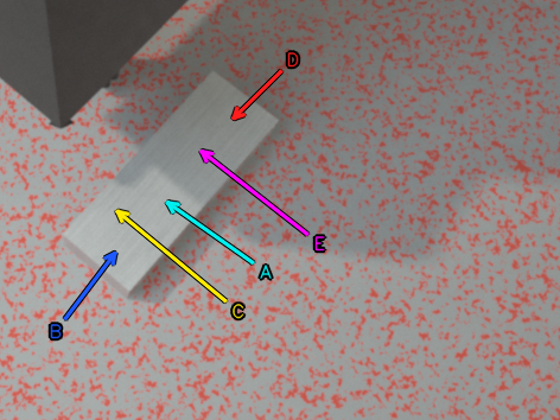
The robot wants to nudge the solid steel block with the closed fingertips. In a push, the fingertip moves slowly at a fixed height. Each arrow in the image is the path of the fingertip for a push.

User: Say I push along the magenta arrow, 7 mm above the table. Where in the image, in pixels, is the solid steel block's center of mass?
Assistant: (170, 183)

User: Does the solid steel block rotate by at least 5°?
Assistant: Yes
